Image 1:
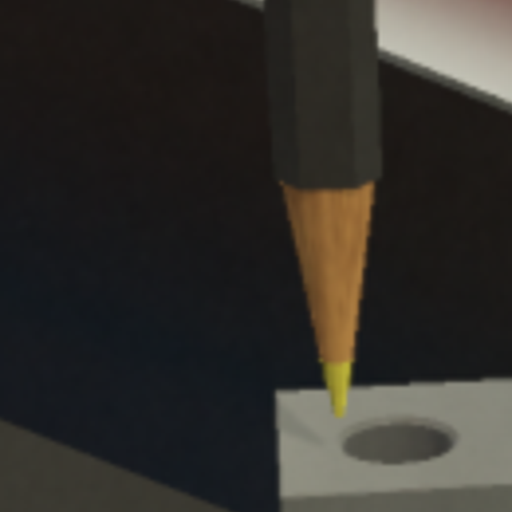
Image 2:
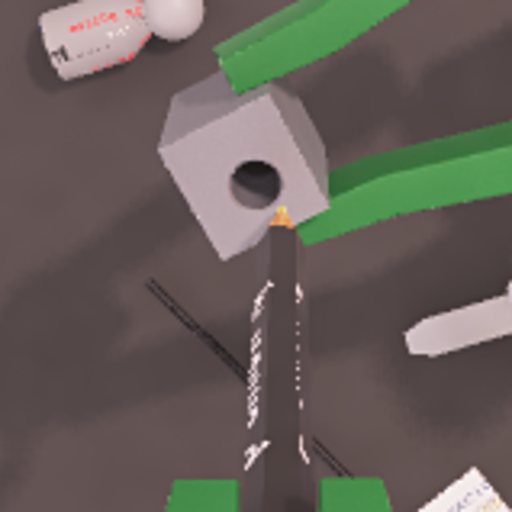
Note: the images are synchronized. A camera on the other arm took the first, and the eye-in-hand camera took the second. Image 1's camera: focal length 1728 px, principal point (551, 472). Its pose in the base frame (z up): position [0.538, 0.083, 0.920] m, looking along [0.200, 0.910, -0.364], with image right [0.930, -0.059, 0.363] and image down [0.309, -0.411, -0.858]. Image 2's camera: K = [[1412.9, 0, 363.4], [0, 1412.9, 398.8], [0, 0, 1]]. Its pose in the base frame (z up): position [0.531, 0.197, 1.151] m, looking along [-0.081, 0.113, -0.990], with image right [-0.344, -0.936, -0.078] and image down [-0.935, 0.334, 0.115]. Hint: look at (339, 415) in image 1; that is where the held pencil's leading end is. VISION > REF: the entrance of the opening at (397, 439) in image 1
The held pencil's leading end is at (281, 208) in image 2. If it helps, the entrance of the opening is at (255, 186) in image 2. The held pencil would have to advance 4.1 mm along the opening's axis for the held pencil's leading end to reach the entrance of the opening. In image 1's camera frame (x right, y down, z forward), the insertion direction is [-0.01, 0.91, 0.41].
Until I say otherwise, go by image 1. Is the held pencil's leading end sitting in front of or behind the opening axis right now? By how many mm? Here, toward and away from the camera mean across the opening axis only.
3.4 mm in front
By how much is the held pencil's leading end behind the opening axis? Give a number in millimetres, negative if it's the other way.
-3.4
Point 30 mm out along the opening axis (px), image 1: (387, 129)
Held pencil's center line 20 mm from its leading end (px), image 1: (329, 205)
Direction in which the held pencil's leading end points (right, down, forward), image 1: [-0.01, 0.91, 0.41]
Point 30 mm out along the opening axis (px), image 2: (252, 234)
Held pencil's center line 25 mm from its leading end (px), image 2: (281, 250)
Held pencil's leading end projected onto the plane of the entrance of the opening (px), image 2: (281, 202)
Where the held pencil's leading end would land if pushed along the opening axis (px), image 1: (341, 455)
